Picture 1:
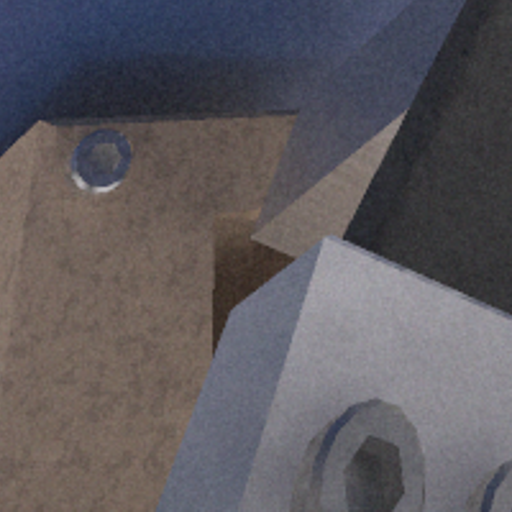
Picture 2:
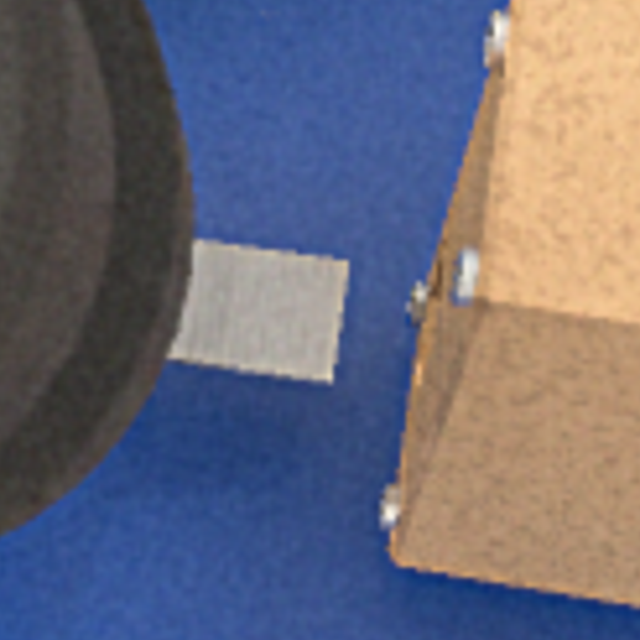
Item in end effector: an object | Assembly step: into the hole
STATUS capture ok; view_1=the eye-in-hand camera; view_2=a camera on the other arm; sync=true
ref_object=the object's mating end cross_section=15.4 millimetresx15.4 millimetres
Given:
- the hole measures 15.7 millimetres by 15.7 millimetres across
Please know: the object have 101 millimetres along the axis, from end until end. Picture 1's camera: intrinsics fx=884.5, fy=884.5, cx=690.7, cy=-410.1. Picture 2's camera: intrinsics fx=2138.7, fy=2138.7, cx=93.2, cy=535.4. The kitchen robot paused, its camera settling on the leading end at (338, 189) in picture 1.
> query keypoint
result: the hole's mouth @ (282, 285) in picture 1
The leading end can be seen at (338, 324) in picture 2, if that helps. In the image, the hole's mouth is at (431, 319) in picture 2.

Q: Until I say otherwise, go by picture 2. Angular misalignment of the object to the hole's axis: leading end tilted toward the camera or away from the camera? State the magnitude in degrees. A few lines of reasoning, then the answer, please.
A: If it were straight, the object would be seen about 88° from end-on
It's seen about 88° from end-on
Its tail end leans 88 - 88 = 0°
Final answer: 0°

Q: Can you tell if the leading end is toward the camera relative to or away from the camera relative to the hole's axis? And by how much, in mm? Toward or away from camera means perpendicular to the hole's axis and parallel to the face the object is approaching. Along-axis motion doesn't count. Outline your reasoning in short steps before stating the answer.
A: Picture 2: leading end at (338, 324), hole at (431, 319)
Picture 1: leading end at (338, 189), hole at (282, 285)
Let g be the gap along the axis, d the offset away from picture 2's camera, and s the offset downward in picture 2
s ≈ 2.5 mm
In picture 2 it looks 11.7 mm out along the axis: 1.0 g + 0.07 d = 11.7
In picture 1 it looks 8.0 mm out along the axis: 0.56 g + 0.66 d - 0.5 s = 8.0
Solving: g = 11.4 mm, d = 4.3 mm
Final answer: away, 4.3 mm

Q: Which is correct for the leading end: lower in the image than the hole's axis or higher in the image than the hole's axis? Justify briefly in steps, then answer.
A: Leading end at (338, 324), hole at (431, 319)
Gap along the axis ≈ 11.4 mm
Pushed straight in, it lands at (425, 338)
Its miss has a component of 19.7 px down in the image
Scale that way ≈ 7.81 px/mm
Offset = 19.7 / 7.81 = 2.5 mm
Final answer: lower

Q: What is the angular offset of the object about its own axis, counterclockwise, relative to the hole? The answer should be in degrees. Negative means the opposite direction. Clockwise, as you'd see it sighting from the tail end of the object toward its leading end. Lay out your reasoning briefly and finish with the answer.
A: Across its leading end, its midline runs from (329, 382) to (347, 265)
Matched to the hole, that would run from (331, 375) to (345, 273)
So it's rolled about 27° clockwise
Final answer: -27

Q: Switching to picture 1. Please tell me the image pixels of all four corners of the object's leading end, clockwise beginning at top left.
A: (304, 96), (411, 149), (374, 292), (249, 238)

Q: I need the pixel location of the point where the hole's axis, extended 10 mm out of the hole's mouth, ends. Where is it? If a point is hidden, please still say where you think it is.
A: (334, 247)

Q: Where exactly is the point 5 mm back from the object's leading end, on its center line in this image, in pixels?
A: (363, 169)

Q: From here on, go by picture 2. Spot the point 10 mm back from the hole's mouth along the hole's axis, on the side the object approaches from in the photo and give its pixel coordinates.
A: (353, 306)

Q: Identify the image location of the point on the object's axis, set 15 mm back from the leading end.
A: (224, 308)

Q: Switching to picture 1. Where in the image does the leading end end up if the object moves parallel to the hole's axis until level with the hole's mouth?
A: (280, 233)
